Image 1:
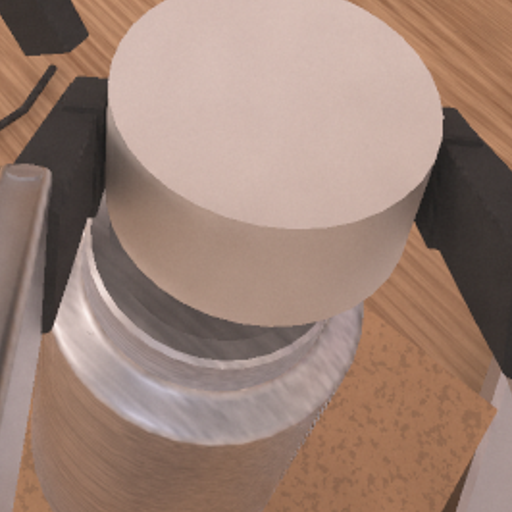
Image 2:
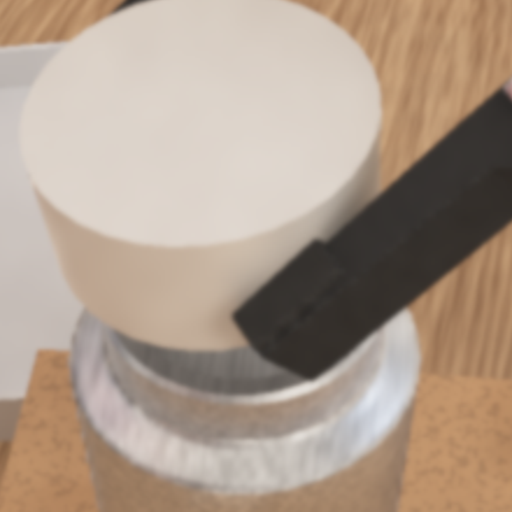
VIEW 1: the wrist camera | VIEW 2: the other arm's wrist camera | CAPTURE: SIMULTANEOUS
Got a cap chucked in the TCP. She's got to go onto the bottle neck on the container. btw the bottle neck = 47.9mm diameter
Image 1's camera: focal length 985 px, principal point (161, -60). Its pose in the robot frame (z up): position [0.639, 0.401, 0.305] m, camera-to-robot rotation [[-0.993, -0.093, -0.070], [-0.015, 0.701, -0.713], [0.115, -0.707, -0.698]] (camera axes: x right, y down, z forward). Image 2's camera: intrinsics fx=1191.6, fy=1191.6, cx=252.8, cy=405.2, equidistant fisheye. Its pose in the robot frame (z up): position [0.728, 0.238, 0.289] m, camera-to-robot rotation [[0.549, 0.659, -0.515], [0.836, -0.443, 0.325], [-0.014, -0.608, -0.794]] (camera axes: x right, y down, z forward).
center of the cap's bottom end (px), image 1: (256, 187)
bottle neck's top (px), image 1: (216, 234)
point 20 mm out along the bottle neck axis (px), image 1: (235, 174)
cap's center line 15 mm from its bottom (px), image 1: (266, 130)
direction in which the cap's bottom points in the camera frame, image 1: [-0.06, 0.79, 0.62]
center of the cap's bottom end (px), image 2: (215, 215)
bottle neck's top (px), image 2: (242, 287)
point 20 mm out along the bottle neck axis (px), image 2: (239, 199)
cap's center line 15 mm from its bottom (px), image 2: (205, 151)
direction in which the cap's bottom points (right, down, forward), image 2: [0.08, 0.51, 0.85]
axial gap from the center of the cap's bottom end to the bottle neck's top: 13.8 mm
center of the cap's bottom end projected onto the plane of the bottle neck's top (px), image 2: (218, 274)
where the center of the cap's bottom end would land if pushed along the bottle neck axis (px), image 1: (242, 227)

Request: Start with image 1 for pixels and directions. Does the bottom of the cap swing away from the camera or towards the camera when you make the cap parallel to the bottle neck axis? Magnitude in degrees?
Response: 5 degrees away

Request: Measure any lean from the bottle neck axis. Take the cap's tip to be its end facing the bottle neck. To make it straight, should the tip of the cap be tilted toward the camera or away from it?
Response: The tip should be tilted 5° away from the camera.

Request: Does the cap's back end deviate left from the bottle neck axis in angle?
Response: yes

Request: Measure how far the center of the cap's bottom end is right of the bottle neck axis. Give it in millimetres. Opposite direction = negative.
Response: 4.1

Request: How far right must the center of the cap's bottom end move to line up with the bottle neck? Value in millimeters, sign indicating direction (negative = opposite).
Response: -4.1

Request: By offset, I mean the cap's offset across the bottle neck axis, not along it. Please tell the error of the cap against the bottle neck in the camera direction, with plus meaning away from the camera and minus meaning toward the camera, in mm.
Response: +3.1 mm

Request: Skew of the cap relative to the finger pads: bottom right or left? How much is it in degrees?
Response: 1 degree left
